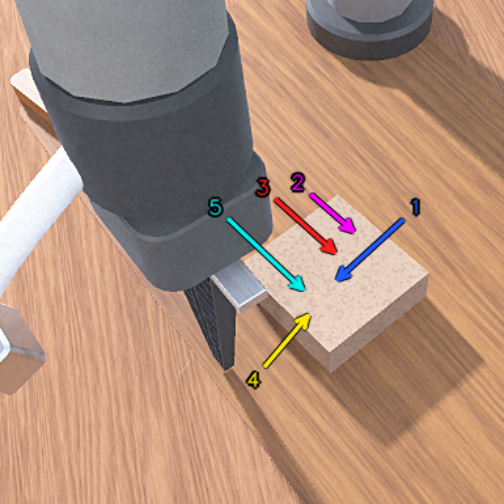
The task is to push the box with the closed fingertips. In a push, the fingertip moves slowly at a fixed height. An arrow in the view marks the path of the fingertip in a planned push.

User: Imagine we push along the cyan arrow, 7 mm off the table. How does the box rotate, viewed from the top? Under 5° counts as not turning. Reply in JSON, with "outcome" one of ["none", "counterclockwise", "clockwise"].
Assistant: {"outcome": "counterclockwise"}
